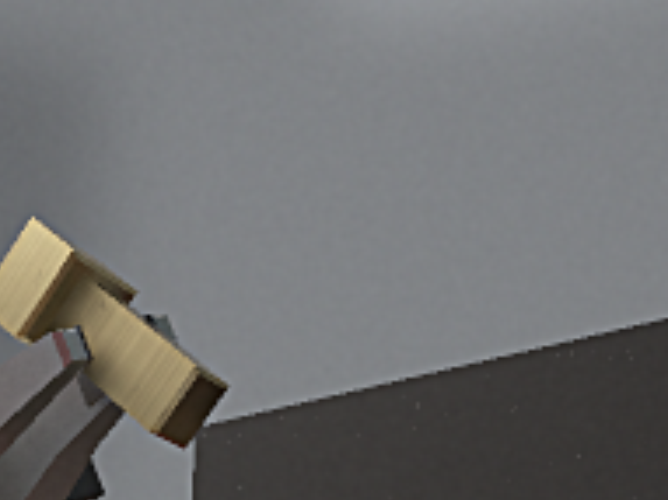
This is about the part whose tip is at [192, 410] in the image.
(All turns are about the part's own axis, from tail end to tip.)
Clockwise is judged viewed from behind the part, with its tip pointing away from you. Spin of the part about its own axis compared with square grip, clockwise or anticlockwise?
Anticlockwise
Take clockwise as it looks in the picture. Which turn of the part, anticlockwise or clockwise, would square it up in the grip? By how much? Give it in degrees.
Anticlockwise, 31°
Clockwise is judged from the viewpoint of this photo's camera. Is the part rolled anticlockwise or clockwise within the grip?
Clockwise
